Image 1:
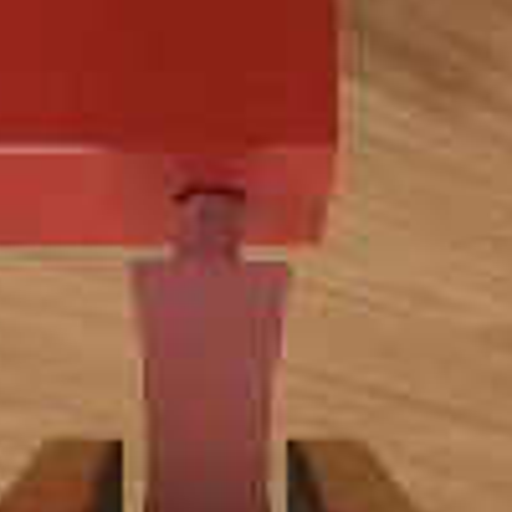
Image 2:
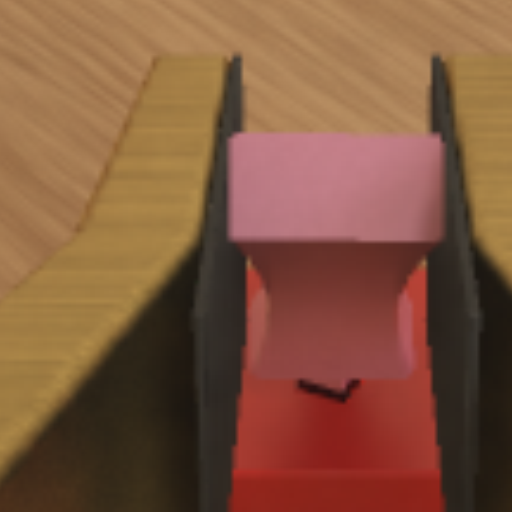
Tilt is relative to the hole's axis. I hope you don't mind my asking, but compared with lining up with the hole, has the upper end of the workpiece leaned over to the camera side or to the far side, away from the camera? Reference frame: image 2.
Camera side
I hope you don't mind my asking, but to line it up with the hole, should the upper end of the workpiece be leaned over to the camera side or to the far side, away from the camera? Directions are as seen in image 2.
Far side
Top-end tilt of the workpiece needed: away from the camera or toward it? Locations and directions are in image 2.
The top end needs tilting 22° away from the camera.
